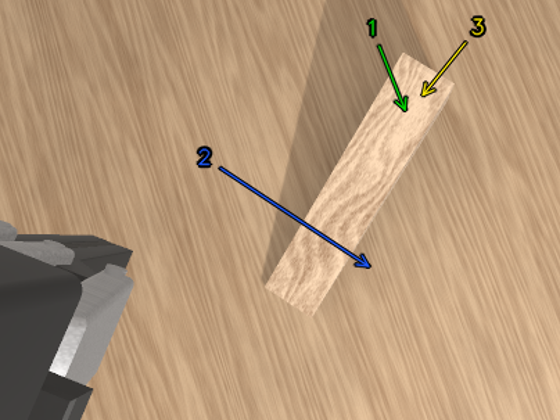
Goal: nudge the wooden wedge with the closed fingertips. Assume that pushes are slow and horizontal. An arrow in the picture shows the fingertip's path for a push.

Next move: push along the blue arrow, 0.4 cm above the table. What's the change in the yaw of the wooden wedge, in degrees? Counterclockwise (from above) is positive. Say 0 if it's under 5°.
37
